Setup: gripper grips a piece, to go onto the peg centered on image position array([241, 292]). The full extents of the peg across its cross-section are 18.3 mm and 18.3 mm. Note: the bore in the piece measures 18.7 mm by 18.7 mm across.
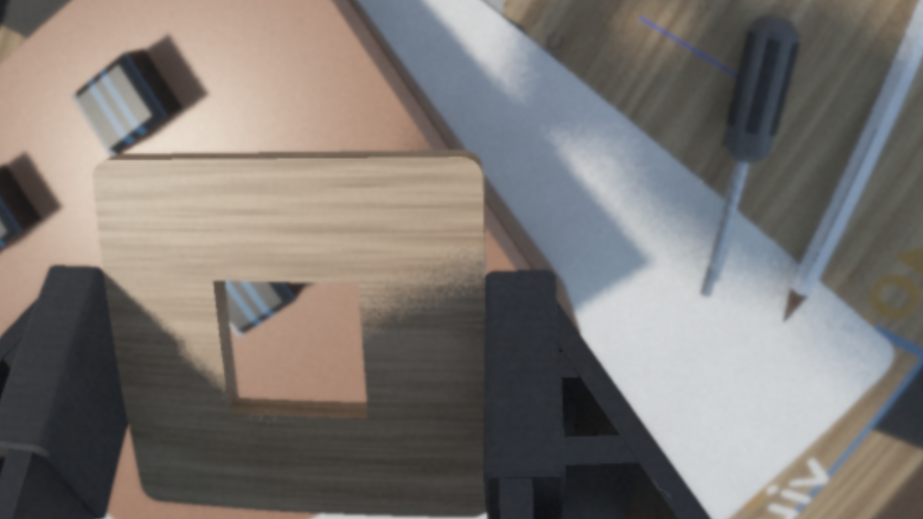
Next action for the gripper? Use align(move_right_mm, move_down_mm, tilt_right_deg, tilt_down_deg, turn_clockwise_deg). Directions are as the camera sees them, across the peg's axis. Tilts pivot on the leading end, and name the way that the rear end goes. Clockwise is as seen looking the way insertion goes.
align(-35.7, 25.7, 0, 0, -33)

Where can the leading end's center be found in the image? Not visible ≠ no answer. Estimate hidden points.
x=298, y=337

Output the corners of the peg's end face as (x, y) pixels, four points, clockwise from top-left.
x=201, y=282, x=246, y=252, x=281, y=301, x=237, y=330

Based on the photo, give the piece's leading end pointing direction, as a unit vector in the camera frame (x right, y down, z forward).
[0.01, -0.18, 0.98]

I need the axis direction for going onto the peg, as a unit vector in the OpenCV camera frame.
[0.01, -0.18, 0.98]

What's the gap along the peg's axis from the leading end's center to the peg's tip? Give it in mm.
85.3 mm

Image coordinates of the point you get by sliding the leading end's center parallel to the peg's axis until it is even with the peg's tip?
x=386, y=187
